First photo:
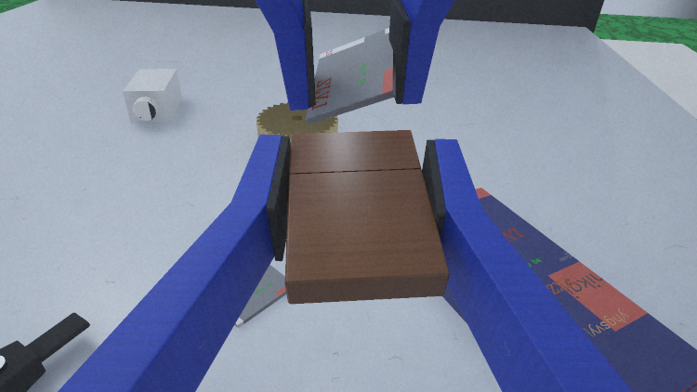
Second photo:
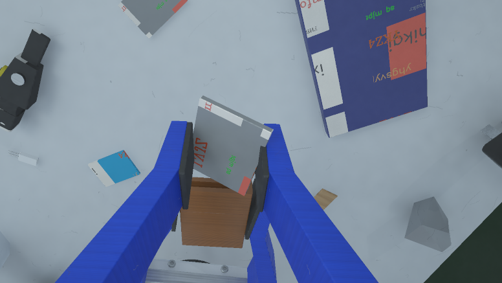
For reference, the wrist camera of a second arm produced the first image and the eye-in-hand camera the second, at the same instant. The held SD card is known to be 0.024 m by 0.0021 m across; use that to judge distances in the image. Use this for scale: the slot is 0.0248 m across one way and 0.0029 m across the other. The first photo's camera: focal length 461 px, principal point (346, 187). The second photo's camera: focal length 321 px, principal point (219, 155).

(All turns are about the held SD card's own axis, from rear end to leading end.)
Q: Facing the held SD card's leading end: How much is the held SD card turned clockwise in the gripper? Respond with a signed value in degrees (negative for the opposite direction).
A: -25
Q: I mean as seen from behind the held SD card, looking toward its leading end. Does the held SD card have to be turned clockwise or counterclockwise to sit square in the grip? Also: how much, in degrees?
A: 25 deg counterclockwise
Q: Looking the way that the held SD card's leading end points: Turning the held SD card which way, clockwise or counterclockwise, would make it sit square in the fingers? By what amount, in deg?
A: 25 deg counterclockwise
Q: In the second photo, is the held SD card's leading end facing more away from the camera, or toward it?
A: Away
